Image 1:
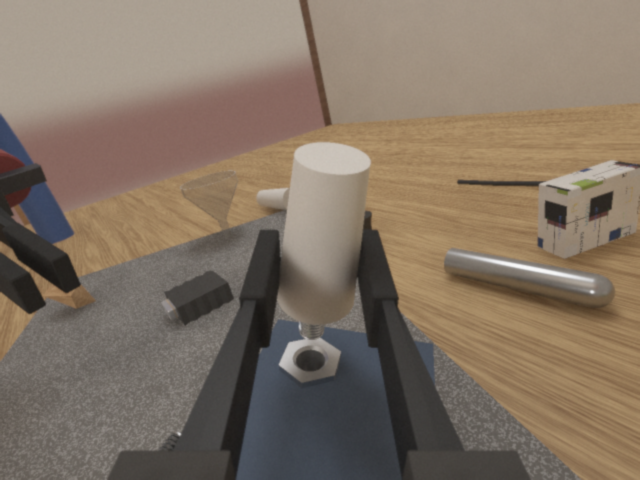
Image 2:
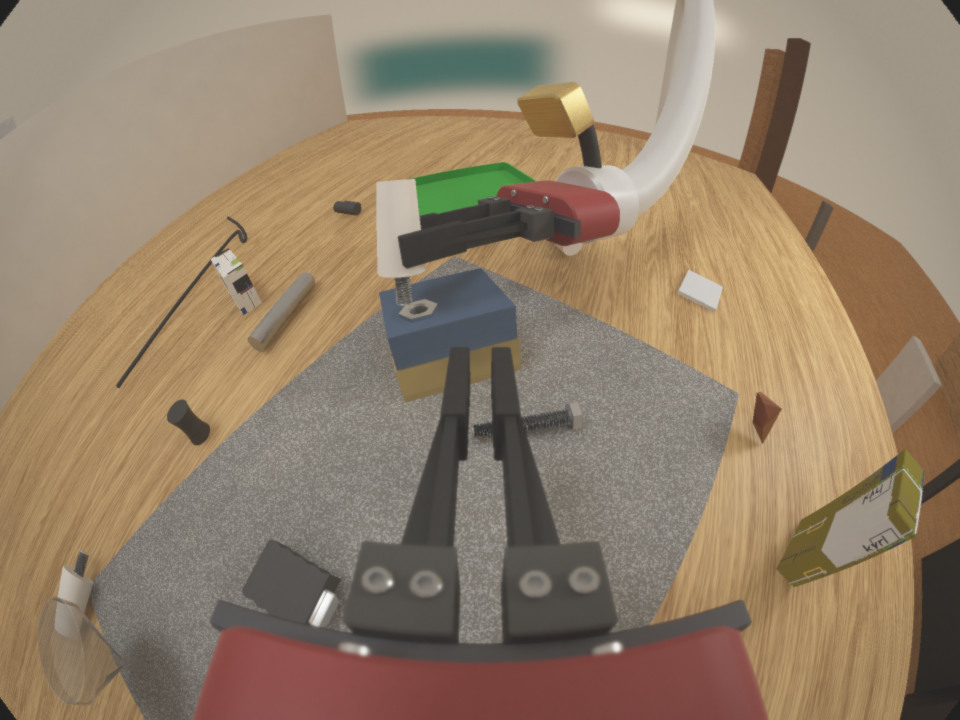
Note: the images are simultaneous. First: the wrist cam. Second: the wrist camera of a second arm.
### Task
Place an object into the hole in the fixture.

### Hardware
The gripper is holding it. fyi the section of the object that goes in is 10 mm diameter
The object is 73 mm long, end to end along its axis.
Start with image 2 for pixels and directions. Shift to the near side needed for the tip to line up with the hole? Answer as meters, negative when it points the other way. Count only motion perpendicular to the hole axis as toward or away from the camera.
-0.002
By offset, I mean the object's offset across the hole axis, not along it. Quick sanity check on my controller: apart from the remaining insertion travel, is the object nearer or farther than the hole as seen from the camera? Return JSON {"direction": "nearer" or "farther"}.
{"direction": "nearer"}
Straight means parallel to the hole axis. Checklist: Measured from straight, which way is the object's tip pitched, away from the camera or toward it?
The tip is pitched 8° toward the camera.
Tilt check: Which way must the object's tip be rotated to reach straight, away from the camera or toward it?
The tip must be rotated 8° away from the camera.
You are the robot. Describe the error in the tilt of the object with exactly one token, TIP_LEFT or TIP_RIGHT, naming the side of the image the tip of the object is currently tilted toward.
TIP_LEFT
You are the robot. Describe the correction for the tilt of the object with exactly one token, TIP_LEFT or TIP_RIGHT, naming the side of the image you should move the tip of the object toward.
TIP_RIGHT
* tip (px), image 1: [311, 330]
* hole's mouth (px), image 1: [310, 358]
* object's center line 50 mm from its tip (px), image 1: [324, 225]
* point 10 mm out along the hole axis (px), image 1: [310, 337]
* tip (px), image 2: [404, 303]
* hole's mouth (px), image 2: [418, 308]
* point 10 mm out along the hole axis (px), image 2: [415, 294]
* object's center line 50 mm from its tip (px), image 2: [398, 219]
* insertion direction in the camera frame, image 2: [0.10, 0.79, 0.60]
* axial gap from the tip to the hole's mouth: 0.007 m
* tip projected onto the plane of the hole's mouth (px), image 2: [406, 312]
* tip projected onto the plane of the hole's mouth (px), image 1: [311, 343]
